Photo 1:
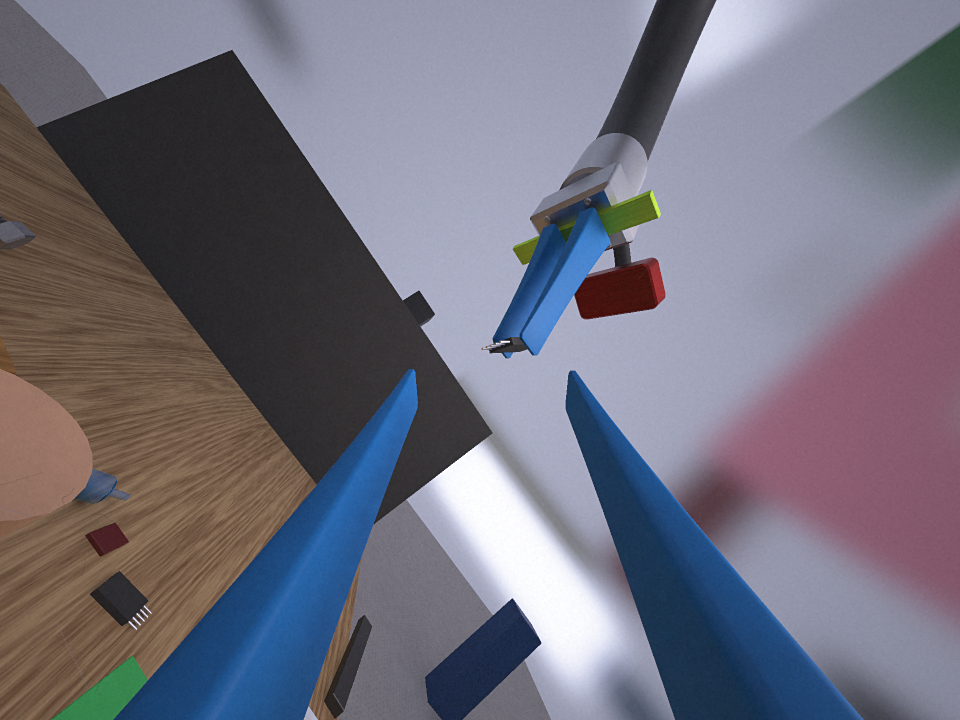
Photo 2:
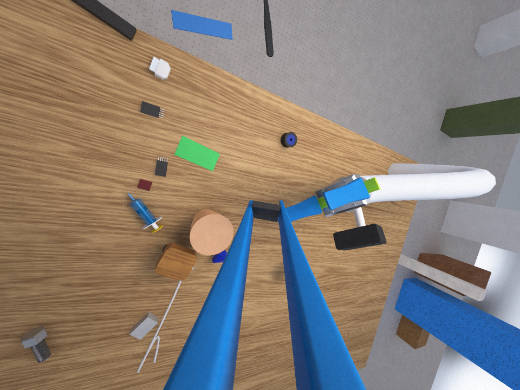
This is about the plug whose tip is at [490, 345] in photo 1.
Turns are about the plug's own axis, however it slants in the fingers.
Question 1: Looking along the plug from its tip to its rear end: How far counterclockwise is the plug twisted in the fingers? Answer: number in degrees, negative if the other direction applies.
9
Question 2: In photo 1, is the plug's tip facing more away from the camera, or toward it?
toward
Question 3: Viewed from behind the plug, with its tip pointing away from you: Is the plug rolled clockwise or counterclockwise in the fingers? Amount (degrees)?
clockwise, 9°
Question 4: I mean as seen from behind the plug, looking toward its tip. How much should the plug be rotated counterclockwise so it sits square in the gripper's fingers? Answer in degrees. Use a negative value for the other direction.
9
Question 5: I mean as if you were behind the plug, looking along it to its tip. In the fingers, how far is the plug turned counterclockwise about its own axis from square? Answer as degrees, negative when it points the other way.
-9
